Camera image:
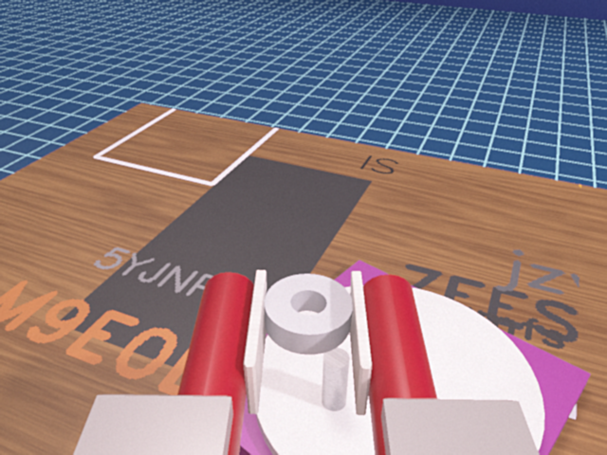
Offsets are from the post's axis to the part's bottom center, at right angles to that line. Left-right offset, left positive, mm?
7.1 mm
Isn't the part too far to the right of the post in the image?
No
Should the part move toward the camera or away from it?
away
